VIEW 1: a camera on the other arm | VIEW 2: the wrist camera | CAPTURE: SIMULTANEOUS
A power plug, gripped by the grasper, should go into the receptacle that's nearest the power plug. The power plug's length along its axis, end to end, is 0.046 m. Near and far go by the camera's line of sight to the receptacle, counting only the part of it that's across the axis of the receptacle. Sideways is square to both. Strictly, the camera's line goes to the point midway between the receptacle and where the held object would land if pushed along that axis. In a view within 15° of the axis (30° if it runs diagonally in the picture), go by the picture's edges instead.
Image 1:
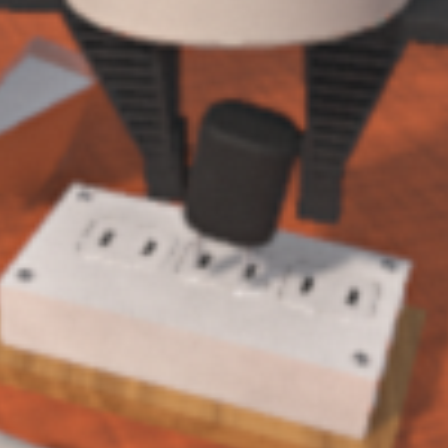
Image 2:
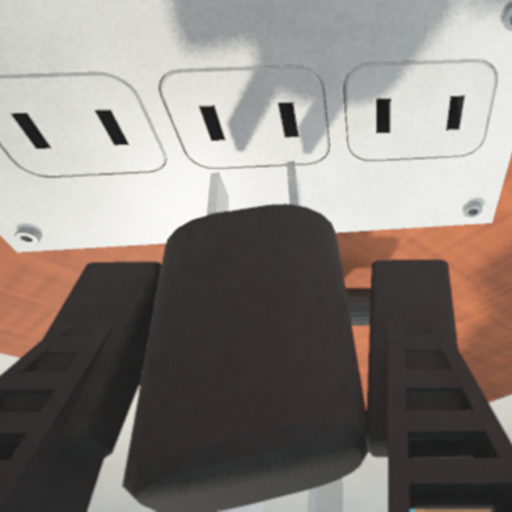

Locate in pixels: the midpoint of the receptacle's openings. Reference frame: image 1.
(227, 266)
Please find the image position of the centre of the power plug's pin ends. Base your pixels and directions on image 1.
(218, 270)
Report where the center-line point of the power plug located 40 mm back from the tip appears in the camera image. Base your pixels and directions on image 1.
(247, 144)
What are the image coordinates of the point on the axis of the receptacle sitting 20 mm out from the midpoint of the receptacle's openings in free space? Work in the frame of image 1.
(232, 204)
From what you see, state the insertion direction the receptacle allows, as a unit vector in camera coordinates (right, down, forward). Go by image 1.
[0.03, 0.71, 0.71]
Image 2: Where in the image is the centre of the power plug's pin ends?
(257, 178)
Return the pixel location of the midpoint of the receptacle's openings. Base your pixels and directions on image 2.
(250, 122)
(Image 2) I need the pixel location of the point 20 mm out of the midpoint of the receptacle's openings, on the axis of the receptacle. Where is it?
(232, 209)
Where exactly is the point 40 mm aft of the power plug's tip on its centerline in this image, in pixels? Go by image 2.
(258, 416)
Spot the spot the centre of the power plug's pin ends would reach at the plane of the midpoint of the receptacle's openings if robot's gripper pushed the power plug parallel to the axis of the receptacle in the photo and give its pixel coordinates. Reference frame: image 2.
(260, 161)
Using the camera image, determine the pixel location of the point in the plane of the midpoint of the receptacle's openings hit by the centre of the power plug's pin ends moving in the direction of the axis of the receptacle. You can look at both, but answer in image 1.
(217, 284)
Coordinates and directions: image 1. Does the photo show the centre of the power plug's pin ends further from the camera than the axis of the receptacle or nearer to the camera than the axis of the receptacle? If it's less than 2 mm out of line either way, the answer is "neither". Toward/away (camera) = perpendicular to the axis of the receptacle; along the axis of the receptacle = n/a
Nearer
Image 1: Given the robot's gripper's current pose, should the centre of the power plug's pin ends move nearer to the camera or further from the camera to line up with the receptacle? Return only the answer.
Further
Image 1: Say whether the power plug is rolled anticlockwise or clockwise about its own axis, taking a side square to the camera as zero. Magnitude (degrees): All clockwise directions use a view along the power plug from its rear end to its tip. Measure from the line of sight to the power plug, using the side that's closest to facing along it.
Unclear from this view: somewhere between 35 degrees clockwise and 0 degrees. A closer look or another angle would help.
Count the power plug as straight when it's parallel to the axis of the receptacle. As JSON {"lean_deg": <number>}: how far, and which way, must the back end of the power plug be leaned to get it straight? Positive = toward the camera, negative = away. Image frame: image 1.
{"lean_deg": -2}
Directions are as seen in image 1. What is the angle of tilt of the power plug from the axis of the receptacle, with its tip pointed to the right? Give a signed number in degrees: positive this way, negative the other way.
-7
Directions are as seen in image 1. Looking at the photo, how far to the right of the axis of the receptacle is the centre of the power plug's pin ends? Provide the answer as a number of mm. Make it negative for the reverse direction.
-2
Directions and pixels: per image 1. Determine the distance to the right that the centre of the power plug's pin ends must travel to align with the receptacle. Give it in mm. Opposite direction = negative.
2
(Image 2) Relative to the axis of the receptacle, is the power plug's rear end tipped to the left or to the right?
Right
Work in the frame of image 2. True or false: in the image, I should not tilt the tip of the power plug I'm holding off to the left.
True
